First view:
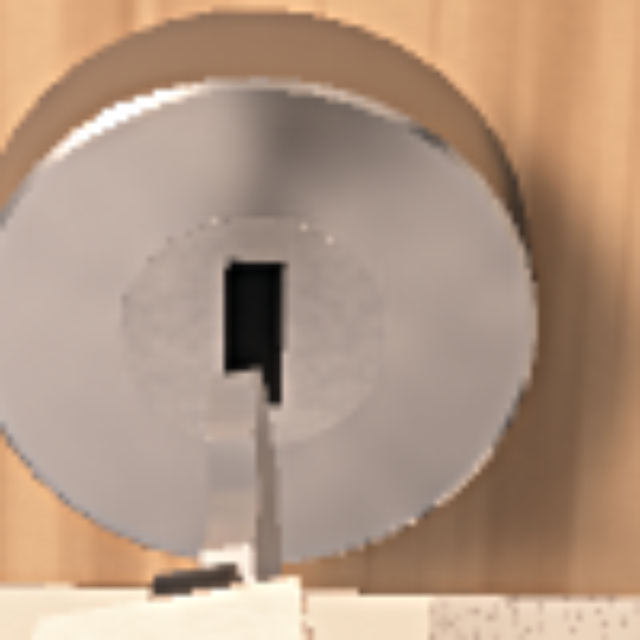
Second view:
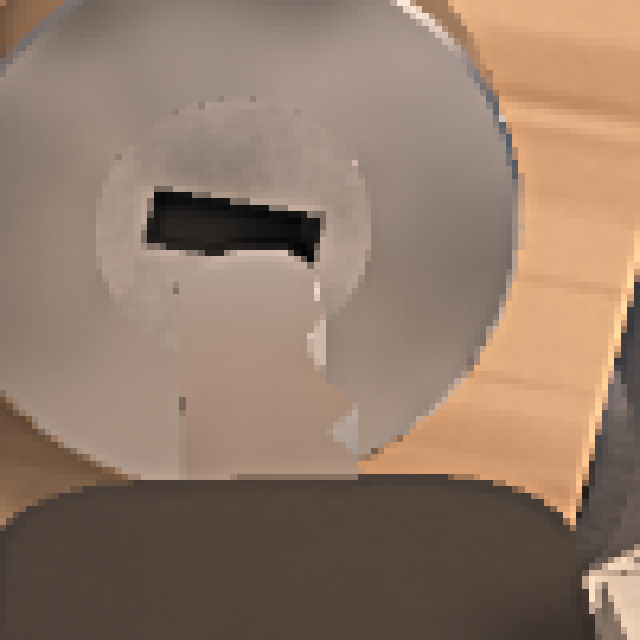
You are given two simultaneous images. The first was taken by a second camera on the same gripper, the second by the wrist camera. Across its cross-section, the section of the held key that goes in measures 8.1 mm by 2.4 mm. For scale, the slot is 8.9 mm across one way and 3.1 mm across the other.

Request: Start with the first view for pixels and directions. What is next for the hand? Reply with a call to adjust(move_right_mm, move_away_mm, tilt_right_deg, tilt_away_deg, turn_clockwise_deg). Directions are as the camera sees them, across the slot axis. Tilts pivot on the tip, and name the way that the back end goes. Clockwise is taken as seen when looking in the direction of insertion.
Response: adjust(0.7, 0.7, 0, -2, 13)
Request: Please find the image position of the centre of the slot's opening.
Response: x=253, y=334
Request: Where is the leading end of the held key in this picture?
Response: x=241, y=391
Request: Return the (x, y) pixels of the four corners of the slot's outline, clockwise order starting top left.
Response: x=225, y=259, x=286, y=261, x=281, y=406, x=221, y=405
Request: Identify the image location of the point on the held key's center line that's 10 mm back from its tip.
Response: x=241, y=506
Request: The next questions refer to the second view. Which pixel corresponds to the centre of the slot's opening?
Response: x=233, y=229
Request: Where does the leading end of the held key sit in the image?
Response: x=259, y=272
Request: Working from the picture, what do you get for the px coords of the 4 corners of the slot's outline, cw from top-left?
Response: x=154, y=186, x=325, y=215, x=312, y=272, x=142, y=243
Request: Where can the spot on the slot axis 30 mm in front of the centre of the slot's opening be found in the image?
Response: x=279, y=489
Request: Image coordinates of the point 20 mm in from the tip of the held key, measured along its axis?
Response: x=273, y=444
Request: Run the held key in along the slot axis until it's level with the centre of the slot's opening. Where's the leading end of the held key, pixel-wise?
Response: x=249, y=219
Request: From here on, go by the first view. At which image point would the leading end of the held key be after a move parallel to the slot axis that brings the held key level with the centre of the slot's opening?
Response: x=240, y=322
